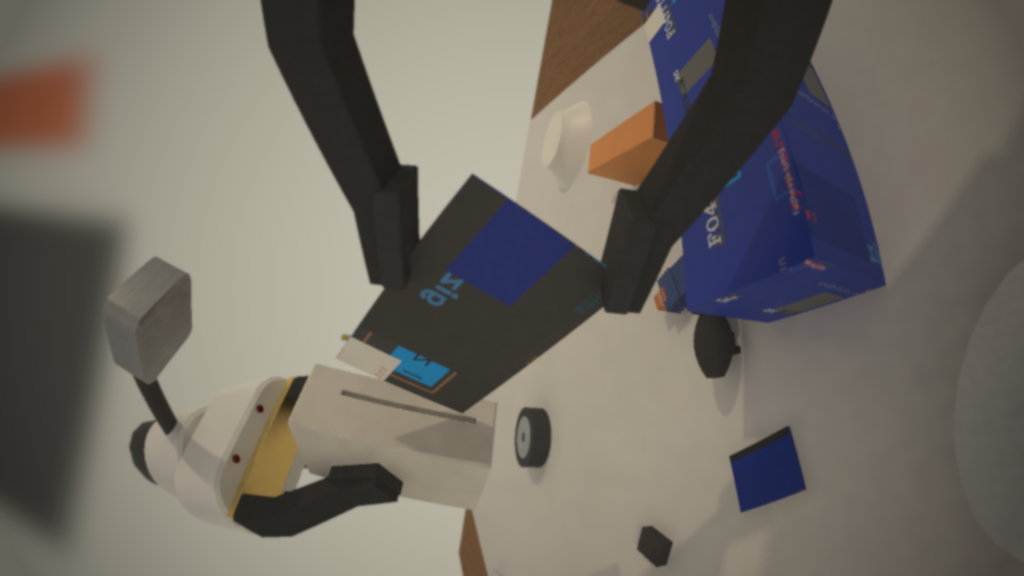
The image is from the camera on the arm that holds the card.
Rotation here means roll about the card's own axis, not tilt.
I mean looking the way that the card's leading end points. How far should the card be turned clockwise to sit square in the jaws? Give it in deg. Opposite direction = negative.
5
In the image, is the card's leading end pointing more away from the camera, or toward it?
away
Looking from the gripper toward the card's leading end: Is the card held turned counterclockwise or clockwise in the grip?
counterclockwise
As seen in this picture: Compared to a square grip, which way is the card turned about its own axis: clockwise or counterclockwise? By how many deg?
counterclockwise, 5°
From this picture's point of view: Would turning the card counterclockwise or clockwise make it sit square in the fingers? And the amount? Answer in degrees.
clockwise, 5°
